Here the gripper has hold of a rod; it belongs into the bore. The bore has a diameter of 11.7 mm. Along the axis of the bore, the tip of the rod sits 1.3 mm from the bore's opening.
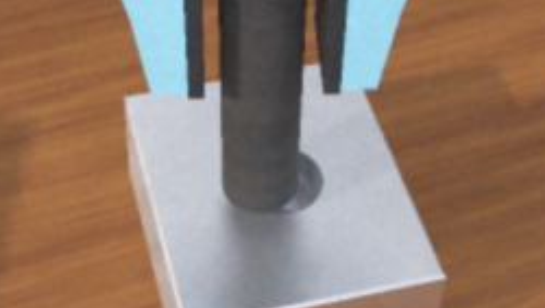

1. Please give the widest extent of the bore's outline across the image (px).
86
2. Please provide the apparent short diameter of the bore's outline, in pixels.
67
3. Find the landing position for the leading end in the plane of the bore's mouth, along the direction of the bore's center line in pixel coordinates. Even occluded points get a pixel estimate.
(259, 195)
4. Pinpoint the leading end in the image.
(259, 189)
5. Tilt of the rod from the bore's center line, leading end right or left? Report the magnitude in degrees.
1.1° right
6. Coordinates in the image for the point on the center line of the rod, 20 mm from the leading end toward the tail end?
(261, 86)
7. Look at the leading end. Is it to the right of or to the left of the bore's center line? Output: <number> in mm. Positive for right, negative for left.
-2.7
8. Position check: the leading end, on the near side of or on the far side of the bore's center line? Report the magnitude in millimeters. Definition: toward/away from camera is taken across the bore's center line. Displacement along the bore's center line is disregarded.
2.9 mm to the near side
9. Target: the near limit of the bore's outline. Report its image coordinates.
(278, 214)
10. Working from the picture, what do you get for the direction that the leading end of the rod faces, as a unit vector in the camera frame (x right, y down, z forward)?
[0.01, 0.70, 0.72]
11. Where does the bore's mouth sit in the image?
(280, 179)
